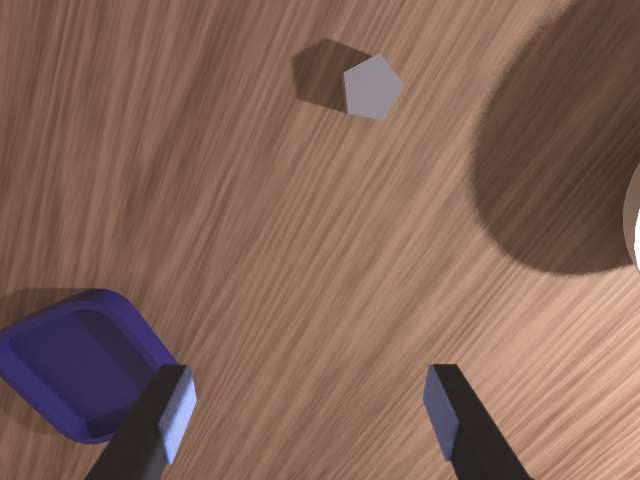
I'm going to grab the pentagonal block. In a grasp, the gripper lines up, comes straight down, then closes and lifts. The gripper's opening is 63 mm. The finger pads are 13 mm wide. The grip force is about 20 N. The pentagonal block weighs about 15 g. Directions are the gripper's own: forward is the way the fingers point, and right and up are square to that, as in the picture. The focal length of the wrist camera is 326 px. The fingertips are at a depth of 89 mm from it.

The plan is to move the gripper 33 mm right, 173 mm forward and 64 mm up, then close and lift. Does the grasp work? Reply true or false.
true
